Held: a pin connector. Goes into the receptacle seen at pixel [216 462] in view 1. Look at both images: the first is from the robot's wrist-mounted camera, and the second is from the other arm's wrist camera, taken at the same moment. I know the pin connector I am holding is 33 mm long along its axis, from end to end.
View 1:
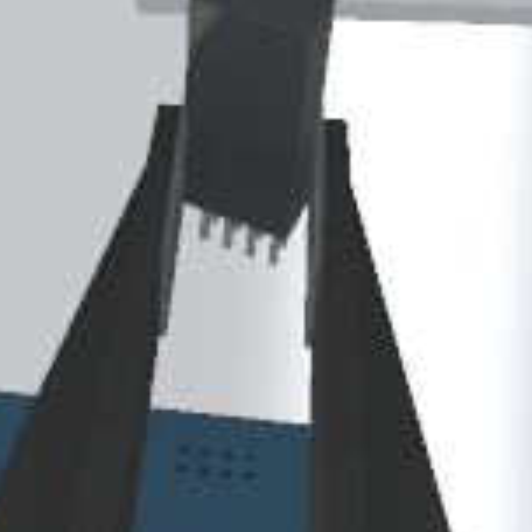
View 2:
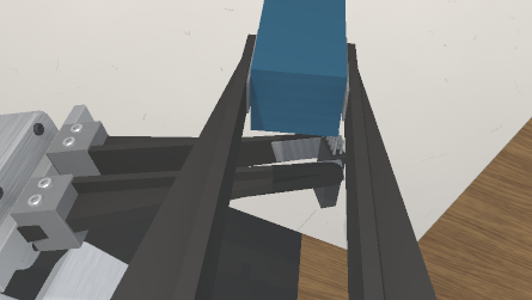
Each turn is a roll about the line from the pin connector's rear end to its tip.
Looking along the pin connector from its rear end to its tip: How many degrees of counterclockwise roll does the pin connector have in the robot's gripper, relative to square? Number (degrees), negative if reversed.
-19.6
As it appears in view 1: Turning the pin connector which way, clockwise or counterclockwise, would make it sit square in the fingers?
Counterclockwise
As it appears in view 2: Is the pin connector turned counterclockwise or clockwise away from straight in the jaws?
Counterclockwise
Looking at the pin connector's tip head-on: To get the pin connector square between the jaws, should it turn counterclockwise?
No
